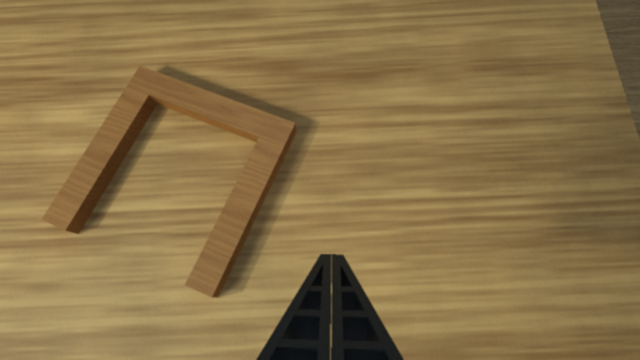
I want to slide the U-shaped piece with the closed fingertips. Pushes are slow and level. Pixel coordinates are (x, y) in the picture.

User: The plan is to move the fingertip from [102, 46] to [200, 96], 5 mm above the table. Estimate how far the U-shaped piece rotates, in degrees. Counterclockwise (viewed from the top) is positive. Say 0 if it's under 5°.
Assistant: -20
